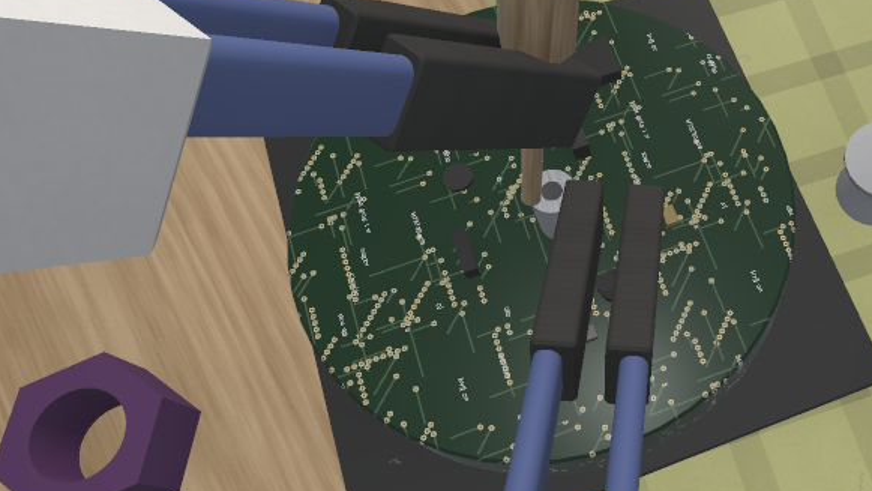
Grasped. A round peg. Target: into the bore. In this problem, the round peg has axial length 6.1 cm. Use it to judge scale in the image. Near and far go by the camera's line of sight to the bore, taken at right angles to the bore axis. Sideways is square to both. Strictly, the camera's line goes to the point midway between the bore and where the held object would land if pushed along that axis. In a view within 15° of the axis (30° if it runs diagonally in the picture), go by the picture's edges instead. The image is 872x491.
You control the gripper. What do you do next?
Swing the round peg's top 13° left and 6° closer to the camera, pivoting on its bottom. Shift the round peg 4.5 mm right and 4.3 mm farther from the camera. Then guide it straight in.
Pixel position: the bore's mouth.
[551, 190]
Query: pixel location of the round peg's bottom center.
[531, 198]
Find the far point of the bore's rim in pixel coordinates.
[548, 181]
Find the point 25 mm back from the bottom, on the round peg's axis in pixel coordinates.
[533, 118]
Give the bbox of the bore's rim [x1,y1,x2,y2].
[541, 181, 562, 200]
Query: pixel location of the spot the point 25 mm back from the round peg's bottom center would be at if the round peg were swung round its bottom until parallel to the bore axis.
[507, 139]
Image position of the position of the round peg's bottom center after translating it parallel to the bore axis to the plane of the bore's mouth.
[537, 215]
